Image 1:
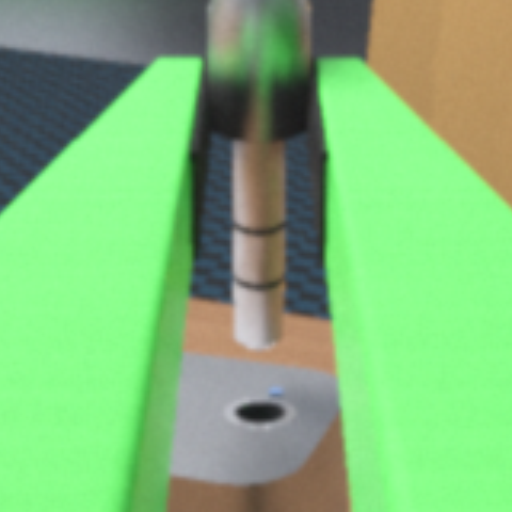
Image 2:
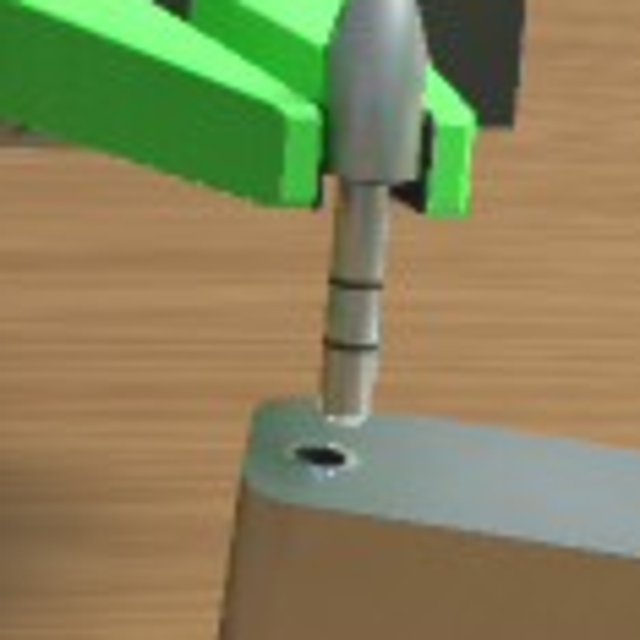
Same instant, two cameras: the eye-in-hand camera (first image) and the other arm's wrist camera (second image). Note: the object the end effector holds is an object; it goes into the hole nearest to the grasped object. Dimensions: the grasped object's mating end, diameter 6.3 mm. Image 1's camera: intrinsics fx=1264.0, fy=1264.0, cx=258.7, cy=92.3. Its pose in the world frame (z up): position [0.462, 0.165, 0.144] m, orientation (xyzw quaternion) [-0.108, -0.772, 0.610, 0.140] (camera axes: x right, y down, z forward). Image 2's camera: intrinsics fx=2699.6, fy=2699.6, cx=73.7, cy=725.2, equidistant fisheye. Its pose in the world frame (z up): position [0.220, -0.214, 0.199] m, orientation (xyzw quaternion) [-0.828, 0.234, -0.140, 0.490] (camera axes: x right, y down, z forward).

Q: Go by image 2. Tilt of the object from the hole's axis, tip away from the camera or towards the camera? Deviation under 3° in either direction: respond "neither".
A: towards
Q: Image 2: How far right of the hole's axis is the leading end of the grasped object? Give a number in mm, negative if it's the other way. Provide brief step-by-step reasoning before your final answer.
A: Tip at (343, 419), hole at (321, 456)
Gap along the axis ≈ 7.4 mm
Pushed straight in, it lands at (334, 475)
Its miss has a component of 16.2 px right
Scale that way ≈ 8.23 px/mm
Offset = 16.2 / 8.23 = 2.0 mm
Answer: 2.0
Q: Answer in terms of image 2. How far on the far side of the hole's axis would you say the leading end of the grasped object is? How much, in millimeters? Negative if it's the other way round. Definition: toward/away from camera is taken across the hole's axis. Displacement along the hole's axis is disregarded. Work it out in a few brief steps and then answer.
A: Image 2: tip at (343, 419), hole at (321, 456)
Image 1: tip at (259, 340), hole at (260, 412)
Let g be the gap along the axis, d the offset away from image 2's camera, and s the offset to the right in image 2
s ≈ 2.0 mm
In image 2 it looks 4.8 mm out along the axis: 0.92 g + 0.39 d = 4.8
In image 1 it looks 9.0 mm out along the axis: 0.91 g - 0.39 d + 0.14 s = 9.0
Solving: g = 7.4 mm, d = -5.1 mm
Answer: -5.1
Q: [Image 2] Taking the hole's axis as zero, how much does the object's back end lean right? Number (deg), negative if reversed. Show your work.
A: Tip at (343, 419)
30 mm back along its center line: (365, 172)
If it were straight, that would be at (378, 182)
The difference has a component of 14.8 px left
At about 8.62 px/mm, that's 14.8 / 8.62 = 1.7 mm
Its back end leans asin(1.7 / 30) = 3° that way, so its tip points right
Answer: -3
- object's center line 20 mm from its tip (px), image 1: (259, 199)
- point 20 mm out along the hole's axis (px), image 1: (259, 261)
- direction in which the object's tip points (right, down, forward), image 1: [0.00, 0.94, 0.33]
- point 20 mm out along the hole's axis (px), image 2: (343, 304)
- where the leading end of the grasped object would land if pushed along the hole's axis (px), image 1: (259, 394)
